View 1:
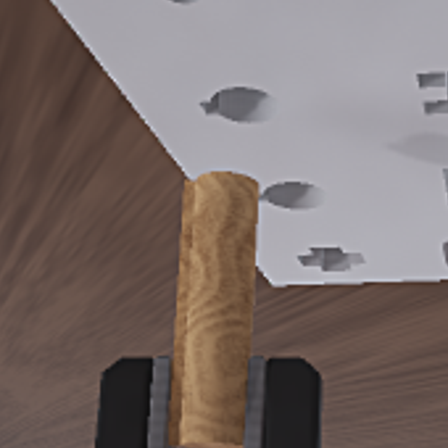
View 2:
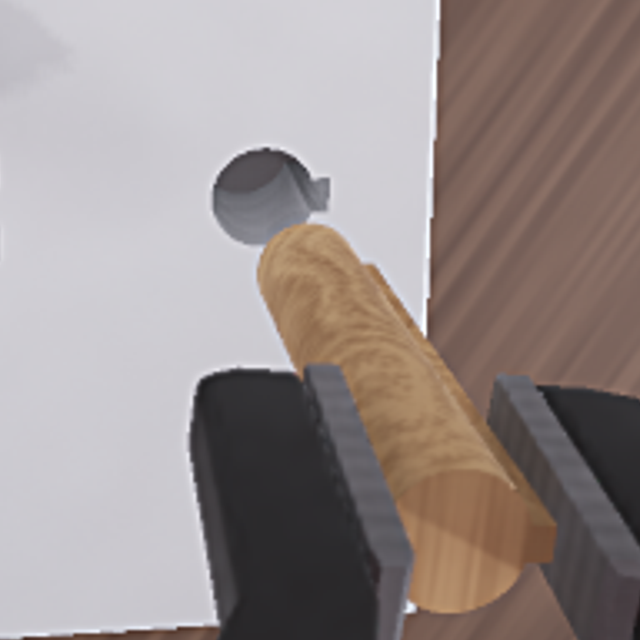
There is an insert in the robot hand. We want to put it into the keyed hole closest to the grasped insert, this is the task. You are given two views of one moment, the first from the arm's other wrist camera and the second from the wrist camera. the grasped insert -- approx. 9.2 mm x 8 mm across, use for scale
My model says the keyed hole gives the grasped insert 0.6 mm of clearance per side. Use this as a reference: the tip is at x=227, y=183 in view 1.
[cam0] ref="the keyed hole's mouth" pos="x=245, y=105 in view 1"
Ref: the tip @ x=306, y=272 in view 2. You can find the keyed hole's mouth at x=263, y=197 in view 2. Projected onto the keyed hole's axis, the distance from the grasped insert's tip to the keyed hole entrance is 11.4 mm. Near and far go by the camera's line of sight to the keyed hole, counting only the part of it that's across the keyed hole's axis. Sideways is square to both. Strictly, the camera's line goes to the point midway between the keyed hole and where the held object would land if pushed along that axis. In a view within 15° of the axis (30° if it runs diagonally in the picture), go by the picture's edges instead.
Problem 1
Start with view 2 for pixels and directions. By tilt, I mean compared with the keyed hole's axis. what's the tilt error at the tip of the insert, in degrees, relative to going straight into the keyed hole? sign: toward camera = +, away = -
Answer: -2.7°
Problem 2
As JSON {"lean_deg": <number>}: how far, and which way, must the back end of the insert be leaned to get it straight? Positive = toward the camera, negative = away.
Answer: {"lean_deg": -2.7}
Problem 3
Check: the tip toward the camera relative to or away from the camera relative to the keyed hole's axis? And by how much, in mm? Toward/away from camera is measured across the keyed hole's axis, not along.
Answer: Away, 1.7 mm
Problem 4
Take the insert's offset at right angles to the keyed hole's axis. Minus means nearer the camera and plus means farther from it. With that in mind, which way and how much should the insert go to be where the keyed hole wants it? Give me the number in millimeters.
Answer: -1.7 mm
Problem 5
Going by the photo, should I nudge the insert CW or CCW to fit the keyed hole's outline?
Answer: Nudge it 6.4° CCW.
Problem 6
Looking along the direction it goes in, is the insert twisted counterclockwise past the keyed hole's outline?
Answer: No.
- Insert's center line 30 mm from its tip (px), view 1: x=214, y=418
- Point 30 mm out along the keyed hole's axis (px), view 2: x=348, y=392
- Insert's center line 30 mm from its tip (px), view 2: x=435, y=501
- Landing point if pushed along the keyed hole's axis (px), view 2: x=278, y=210
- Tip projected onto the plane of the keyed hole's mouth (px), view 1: x=232, y=101
